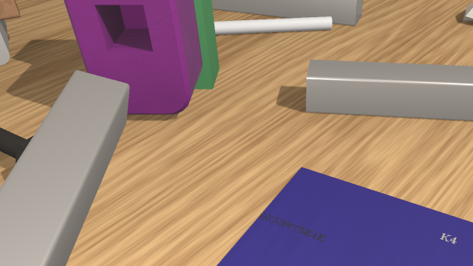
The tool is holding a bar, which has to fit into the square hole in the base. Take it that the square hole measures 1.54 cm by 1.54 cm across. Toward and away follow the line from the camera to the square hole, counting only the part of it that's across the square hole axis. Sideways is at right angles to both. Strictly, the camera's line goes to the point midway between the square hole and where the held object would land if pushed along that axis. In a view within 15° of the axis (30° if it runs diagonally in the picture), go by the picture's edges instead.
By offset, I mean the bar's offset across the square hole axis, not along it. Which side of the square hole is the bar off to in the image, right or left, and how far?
Right, 5.6 mm
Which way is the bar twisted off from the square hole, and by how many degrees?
Clockwise, 19°
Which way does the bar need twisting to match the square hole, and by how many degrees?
Counterclockwise, 19°
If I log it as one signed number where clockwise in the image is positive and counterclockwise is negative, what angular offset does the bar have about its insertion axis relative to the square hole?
19°
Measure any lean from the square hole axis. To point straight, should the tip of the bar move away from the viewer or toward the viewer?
away
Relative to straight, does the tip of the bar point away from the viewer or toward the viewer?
toward
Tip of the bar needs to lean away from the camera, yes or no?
Yes
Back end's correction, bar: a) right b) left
b
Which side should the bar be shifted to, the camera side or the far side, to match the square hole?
The camera side, 6.1 mm.
